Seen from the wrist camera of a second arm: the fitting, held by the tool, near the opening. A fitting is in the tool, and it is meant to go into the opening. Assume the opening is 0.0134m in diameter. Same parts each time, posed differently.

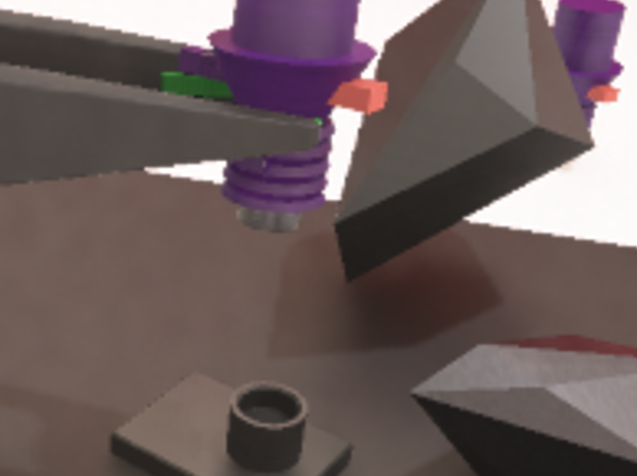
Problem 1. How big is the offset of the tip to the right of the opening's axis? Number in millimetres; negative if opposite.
-4
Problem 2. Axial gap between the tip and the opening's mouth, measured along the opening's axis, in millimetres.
46 mm

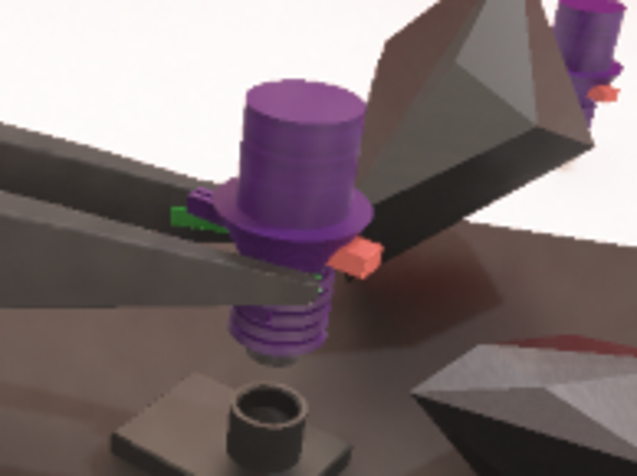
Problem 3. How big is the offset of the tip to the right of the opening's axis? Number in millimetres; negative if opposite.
0
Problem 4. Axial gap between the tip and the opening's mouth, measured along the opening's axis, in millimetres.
14 mm

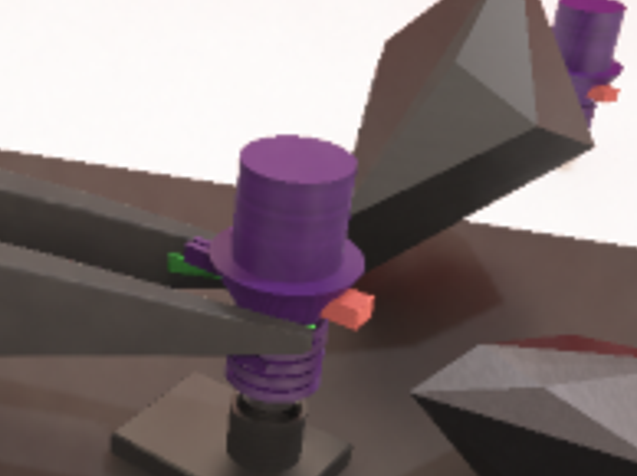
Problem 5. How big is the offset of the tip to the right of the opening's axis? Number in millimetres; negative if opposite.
0
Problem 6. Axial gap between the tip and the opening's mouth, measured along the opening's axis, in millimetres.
2 mm

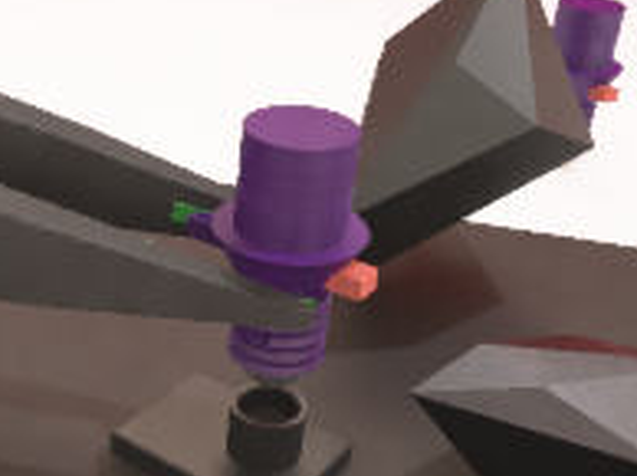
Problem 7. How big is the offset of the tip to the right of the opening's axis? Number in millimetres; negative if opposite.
0
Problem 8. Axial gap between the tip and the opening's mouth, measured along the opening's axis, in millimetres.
9 mm

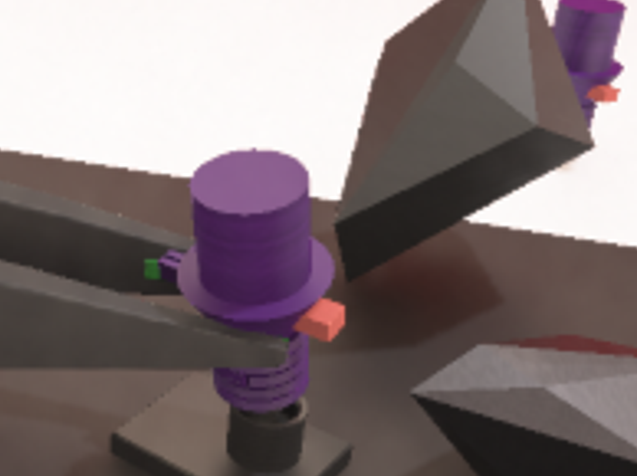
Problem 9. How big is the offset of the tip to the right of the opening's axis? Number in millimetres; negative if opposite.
-2
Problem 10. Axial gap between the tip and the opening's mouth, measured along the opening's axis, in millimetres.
2 mm

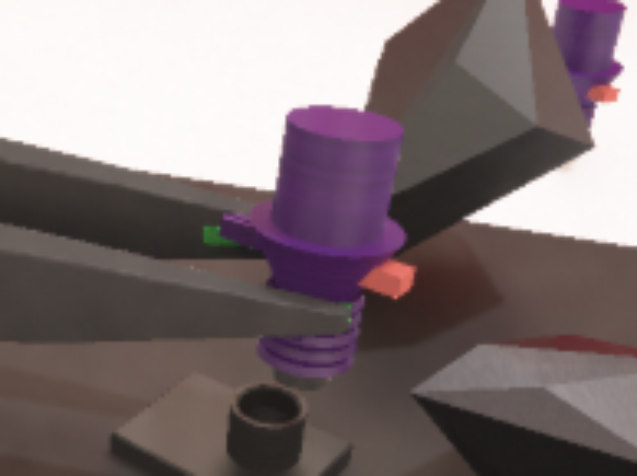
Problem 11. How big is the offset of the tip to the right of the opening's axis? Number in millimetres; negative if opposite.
6
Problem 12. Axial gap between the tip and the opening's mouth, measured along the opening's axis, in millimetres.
9 mm
